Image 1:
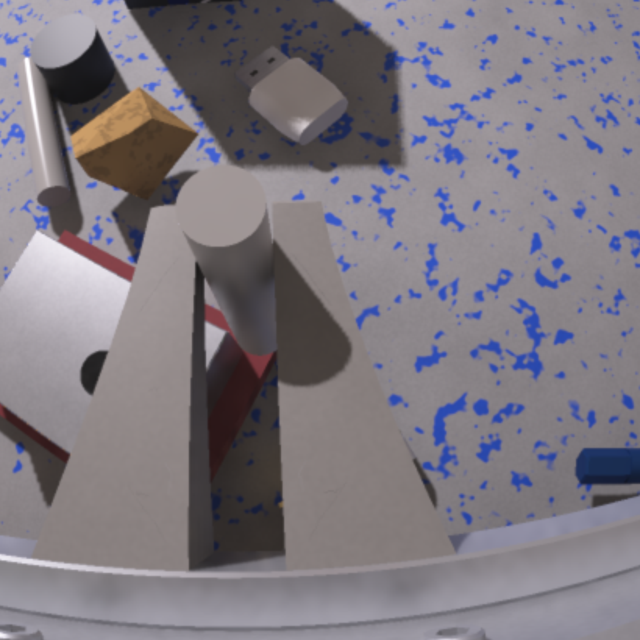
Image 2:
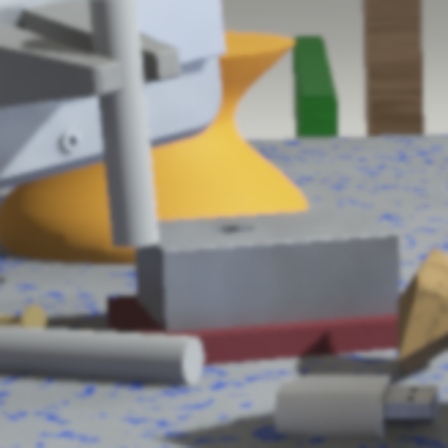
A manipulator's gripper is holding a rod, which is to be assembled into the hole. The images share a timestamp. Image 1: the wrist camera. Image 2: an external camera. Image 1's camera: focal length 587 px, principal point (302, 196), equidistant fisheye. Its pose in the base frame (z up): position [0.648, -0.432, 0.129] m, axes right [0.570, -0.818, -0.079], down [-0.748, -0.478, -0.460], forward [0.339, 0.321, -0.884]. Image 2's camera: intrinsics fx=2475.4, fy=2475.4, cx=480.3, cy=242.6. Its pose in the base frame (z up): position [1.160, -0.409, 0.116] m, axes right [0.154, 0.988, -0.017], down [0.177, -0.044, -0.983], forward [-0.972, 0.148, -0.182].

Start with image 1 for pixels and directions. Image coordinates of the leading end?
(260, 330)

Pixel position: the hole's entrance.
(102, 374)

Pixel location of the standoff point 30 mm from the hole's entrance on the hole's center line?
(25, 334)

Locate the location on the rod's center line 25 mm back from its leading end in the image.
(245, 286)

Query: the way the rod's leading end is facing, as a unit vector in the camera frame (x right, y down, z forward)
[0.01, 0.46, 0.89]

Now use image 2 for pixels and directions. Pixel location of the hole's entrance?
(230, 228)

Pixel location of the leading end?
(135, 242)

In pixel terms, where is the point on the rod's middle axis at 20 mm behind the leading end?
(126, 145)

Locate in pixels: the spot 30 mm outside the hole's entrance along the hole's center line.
(225, 89)

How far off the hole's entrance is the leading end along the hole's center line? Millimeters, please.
2 mm

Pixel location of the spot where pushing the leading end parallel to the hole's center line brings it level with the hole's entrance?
(135, 254)

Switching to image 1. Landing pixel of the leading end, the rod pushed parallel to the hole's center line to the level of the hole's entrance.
(262, 333)

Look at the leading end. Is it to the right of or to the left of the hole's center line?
right

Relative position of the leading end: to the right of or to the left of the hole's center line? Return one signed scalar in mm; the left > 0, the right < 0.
-31

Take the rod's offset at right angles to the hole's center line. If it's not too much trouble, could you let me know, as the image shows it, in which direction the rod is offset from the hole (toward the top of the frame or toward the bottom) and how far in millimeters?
Toward the top of the frame, 9 mm

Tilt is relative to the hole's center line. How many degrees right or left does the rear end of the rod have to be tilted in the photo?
3.7° left.
